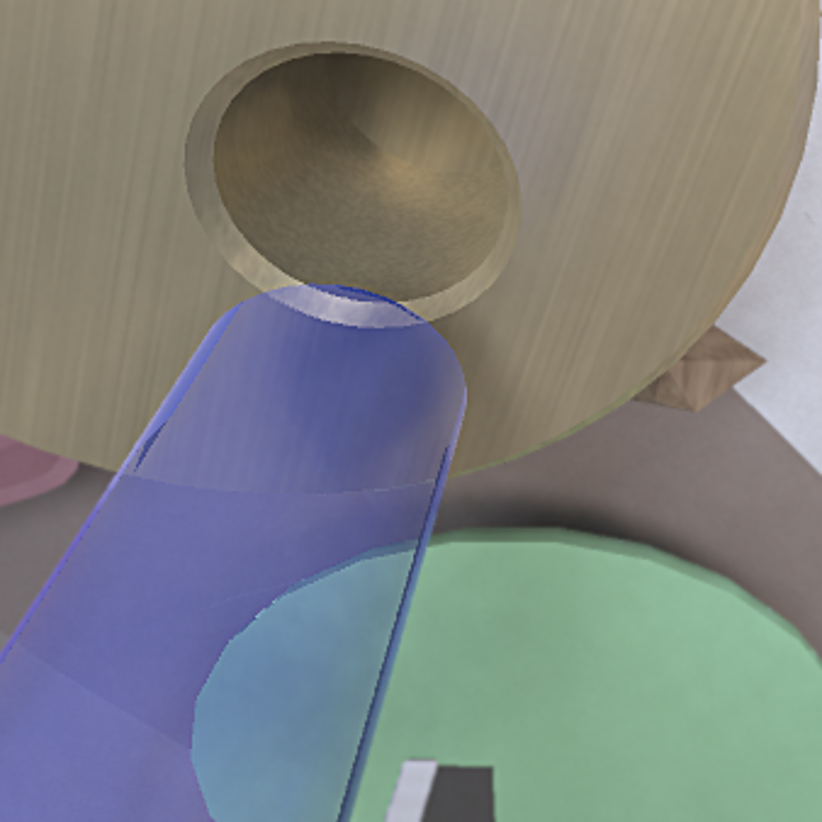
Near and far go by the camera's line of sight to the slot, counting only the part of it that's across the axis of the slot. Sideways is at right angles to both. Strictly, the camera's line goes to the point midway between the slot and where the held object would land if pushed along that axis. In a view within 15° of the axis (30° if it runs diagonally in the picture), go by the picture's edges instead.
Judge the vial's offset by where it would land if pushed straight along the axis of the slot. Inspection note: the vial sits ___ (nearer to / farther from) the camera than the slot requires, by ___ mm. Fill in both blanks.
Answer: Farther from, 13.6 mm

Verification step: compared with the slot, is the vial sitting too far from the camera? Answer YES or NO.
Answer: YES

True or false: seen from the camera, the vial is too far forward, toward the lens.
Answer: False

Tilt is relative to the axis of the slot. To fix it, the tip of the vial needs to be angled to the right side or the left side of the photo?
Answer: It needs to be angled to the right side.

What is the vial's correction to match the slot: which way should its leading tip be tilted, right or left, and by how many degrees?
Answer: Right, 3.9 degrees

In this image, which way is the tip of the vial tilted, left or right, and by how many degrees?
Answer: Left, 3.9 degrees

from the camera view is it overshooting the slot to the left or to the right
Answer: to the right
